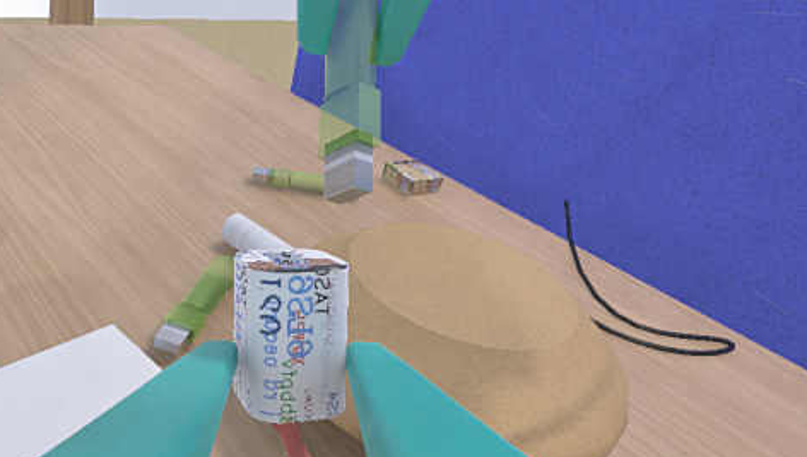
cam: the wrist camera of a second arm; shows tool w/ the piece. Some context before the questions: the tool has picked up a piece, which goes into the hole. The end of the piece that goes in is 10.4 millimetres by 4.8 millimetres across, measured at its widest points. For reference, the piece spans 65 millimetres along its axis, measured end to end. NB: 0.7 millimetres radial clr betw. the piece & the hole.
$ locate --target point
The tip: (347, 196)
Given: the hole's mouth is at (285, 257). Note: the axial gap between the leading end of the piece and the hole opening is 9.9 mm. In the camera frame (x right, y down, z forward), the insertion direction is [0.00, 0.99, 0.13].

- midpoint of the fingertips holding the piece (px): (346, 57)
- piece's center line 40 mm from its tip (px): (350, 31)
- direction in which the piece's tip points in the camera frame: [-0.07, 0.95, -0.30]
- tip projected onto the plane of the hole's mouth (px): (346, 243)
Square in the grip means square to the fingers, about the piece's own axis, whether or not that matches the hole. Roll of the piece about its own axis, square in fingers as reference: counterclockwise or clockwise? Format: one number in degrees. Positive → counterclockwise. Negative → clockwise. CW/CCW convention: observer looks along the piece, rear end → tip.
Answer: +18
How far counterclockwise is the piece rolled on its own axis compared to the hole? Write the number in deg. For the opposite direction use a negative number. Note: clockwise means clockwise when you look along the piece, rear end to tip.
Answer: +14
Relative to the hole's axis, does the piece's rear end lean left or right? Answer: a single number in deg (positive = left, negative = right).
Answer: -1
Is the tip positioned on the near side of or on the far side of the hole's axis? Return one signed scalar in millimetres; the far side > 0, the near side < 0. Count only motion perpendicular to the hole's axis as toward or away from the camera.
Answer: +19.0
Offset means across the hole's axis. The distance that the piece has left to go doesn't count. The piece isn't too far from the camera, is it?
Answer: Yes, it is.
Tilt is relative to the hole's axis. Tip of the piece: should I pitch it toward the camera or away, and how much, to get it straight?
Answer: Away, 25°
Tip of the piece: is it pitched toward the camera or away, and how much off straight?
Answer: Toward, 25°
